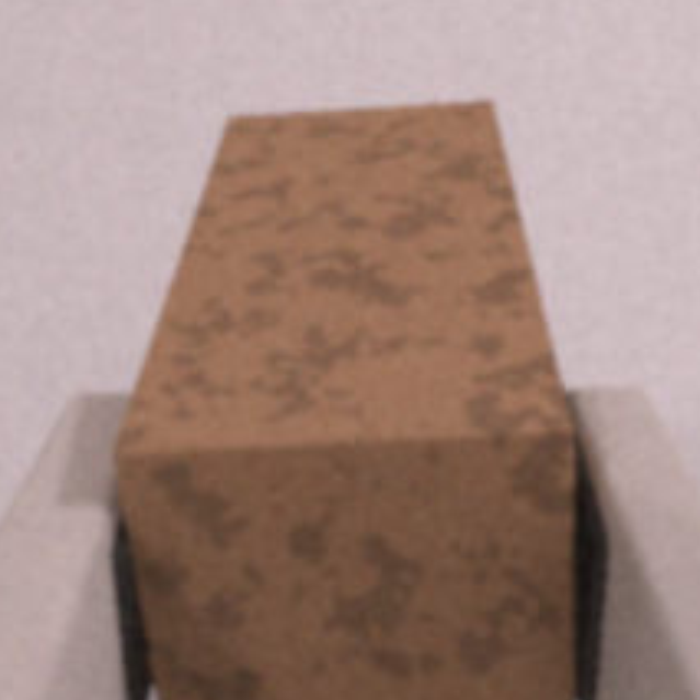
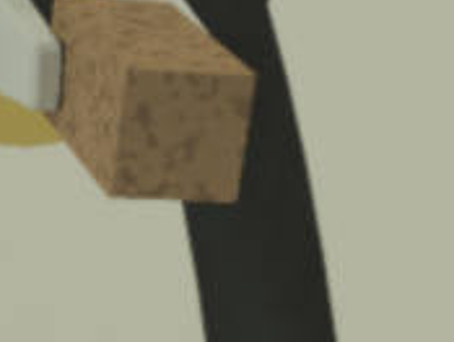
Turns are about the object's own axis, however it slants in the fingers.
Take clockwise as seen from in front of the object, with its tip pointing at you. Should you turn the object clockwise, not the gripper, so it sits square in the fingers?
No
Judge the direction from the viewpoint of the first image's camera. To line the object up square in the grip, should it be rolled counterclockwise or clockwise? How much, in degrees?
Clockwise, 4°
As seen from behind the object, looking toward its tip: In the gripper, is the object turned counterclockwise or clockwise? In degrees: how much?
Counterclockwise, 4°
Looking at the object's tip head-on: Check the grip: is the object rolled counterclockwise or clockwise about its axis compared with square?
Clockwise
